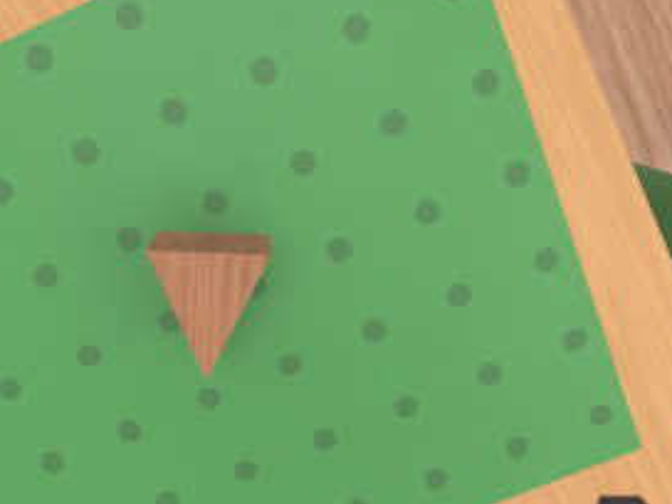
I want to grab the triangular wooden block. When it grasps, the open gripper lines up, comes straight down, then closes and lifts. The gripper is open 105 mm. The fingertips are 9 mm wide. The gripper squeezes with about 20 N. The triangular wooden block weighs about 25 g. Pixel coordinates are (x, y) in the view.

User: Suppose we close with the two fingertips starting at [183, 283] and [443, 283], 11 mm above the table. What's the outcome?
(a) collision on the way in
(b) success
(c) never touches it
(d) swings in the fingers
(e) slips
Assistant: a
